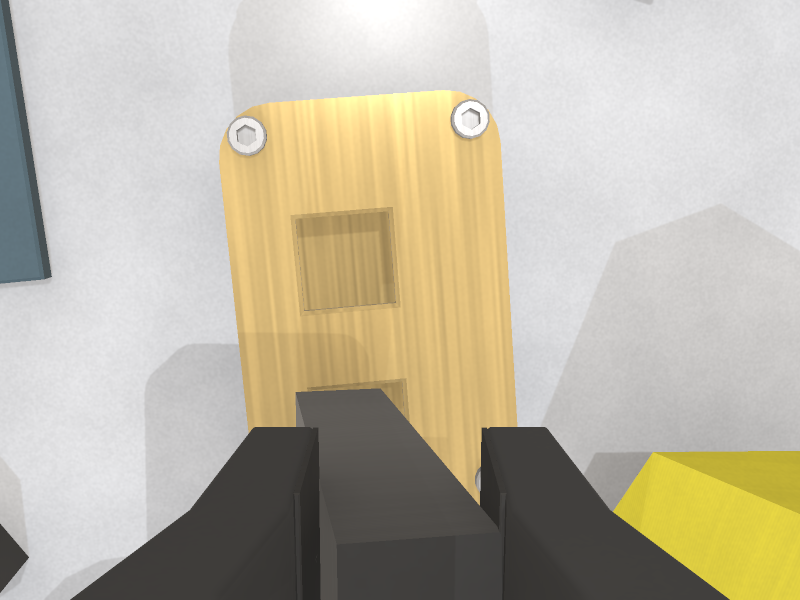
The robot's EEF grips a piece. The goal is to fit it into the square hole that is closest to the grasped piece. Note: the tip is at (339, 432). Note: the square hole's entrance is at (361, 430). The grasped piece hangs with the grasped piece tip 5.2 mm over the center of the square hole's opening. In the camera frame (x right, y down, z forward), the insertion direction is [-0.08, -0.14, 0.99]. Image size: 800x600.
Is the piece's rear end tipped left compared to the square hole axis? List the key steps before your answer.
Tip at (339, 432)
50 mm back along its center line: (380, 526)
If it were straight, that would be at (341, 554)
The difference has a component of 41.1 px right
At about 8.2 px/mm, that's 41.1 / 8.2 = 5.0 mm
Its rear end leans asin(5.0 / 50) = 6° that way, so its tip points left
=> no
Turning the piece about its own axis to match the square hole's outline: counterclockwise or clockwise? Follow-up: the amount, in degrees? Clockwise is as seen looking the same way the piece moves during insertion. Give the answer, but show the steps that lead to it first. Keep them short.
Across its tip, its midline runs from (296, 434) to (381, 429)
Matched to the square hole, that would run from (296, 437) to (380, 426)
So it's rolled about 4° clockwise
=> counterclockwise, 4°
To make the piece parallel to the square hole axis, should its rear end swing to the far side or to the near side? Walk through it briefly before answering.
Tip at (339, 432)
50 mm back along its center line: (380, 526)
If it were straight, that would be at (341, 554)
The difference has a component of 23.8 px to the near side
At about 7.75 px/mm, that's 23.8 / 7.75 = 3.1 mm
Its rear end leans asin(3.1 / 50) = 4° that way, so its tip points to the far side
=> far side
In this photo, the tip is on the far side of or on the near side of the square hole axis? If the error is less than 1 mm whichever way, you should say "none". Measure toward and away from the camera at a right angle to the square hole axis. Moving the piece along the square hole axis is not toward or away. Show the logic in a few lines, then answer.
Tip at (339, 432), square hole at (361, 430)
Gap along the axis ≈ 5.2 mm
Pushed straight in, it lands at (338, 423)
Its miss has a component of 8.4 px to the near side
Scale that way ≈ 5.13 px/mm
Offset = 8.4 / 5.13 = 1.6 mm
=> near side
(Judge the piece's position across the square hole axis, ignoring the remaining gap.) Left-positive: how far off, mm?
4.1 mm
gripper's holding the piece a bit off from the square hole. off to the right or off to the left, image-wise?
to the left
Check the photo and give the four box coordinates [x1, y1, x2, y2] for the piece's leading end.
[295, 388, 381, 476]
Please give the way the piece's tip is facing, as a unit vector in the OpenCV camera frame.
[-0.17, -0.07, 0.98]
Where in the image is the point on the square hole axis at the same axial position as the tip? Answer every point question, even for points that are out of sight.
(362, 439)
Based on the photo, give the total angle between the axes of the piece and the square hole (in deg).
7°
